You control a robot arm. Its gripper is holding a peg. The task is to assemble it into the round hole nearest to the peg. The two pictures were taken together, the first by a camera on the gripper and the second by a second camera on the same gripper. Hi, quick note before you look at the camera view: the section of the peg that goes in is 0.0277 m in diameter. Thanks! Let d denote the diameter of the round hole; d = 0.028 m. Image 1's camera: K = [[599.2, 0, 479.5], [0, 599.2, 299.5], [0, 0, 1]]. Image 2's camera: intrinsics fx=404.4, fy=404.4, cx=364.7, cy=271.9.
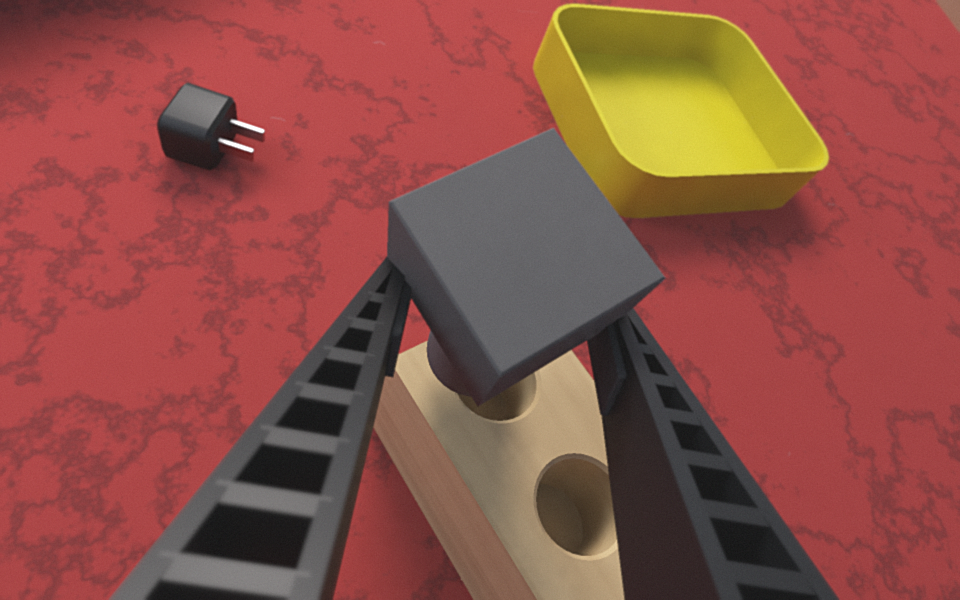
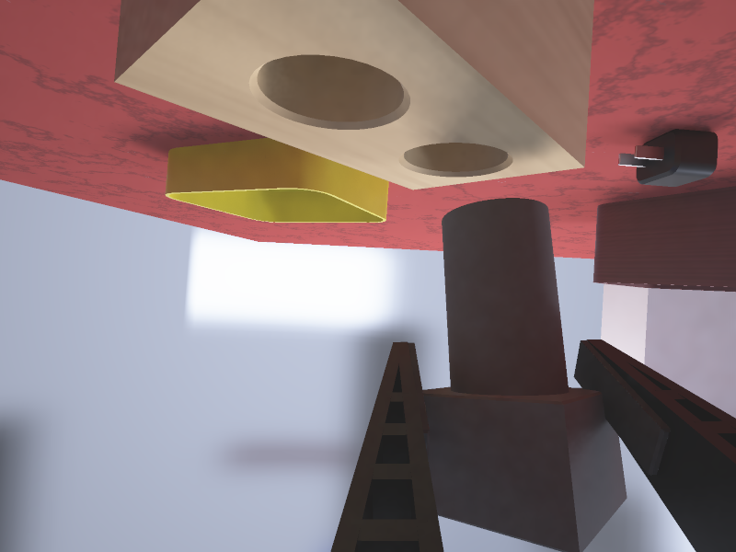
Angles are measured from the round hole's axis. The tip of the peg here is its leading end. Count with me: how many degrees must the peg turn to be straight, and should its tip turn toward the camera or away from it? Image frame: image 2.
9 degrees, toward the camera.
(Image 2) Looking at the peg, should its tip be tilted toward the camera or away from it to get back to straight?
toward
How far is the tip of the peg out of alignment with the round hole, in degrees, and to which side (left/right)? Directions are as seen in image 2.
7 degrees, left
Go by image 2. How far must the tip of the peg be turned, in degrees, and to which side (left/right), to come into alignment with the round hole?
7 degrees, right
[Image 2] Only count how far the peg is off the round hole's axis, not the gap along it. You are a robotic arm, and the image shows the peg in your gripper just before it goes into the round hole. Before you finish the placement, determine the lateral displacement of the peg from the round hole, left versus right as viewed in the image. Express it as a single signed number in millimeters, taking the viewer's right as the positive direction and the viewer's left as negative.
+11.3 mm
